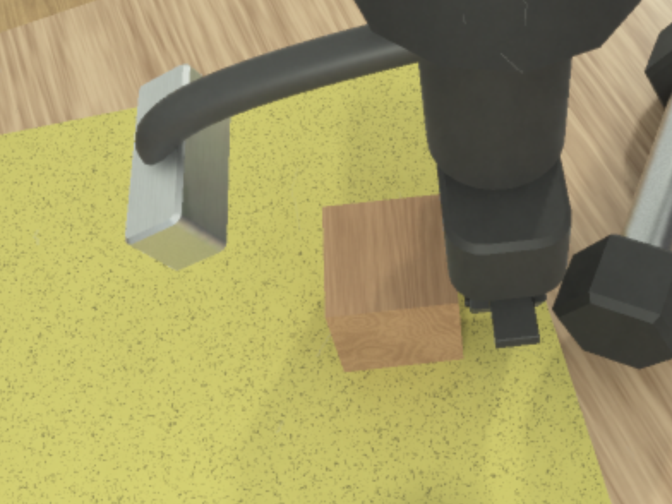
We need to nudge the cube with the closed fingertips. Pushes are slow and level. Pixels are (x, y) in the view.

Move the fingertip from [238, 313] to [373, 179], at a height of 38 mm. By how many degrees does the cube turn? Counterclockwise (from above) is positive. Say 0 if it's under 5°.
-38
